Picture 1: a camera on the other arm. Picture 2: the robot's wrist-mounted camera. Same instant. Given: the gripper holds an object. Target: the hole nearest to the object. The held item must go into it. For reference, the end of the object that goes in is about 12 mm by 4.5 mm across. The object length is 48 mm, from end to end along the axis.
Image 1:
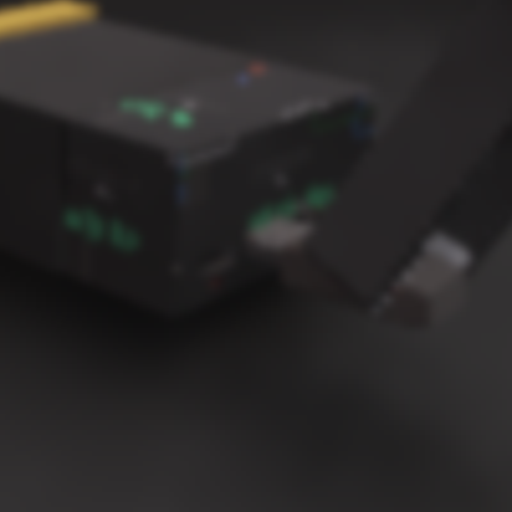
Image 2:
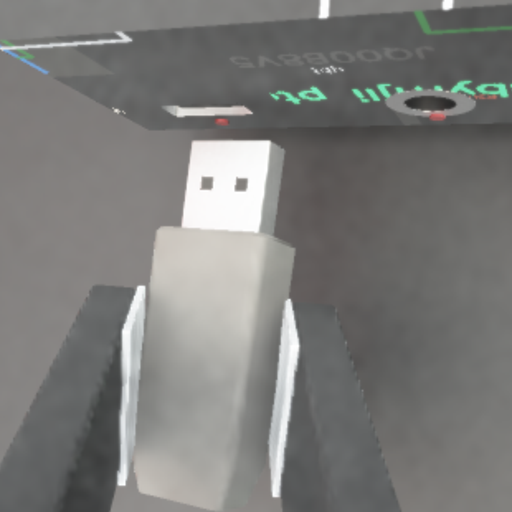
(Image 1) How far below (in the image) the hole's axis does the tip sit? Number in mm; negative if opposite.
-8.5
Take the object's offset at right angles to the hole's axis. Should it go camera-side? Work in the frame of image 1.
Yes.
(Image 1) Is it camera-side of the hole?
No.
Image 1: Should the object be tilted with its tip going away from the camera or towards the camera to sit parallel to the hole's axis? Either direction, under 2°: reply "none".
Towards
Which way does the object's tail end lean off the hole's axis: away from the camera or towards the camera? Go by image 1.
Towards
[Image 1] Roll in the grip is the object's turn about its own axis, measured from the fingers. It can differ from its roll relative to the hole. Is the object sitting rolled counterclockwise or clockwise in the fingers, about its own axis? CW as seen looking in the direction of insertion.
Counterclockwise
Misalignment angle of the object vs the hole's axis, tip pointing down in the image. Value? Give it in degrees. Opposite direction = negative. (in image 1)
0
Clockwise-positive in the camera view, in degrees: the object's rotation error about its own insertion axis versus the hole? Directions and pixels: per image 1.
-6°
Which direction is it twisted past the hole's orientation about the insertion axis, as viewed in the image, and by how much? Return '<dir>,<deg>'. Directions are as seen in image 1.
counterclockwise,6
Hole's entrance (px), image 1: (217, 259)
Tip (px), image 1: (261, 235)
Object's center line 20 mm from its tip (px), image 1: (334, 260)
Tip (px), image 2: (238, 144)
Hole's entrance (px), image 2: (206, 110)
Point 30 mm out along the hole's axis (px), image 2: (190, 323)
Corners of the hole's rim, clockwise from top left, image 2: (159, 106), (240, 103), (254, 114), (175, 116)
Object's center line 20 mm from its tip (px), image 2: (218, 295)
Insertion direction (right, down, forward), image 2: [0.08, -0.99, -0.10]
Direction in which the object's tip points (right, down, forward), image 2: [0.13, -0.99, -0.09]
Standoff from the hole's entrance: 6.2 mm
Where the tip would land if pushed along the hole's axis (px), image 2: (242, 96)
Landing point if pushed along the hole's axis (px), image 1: (240, 228)
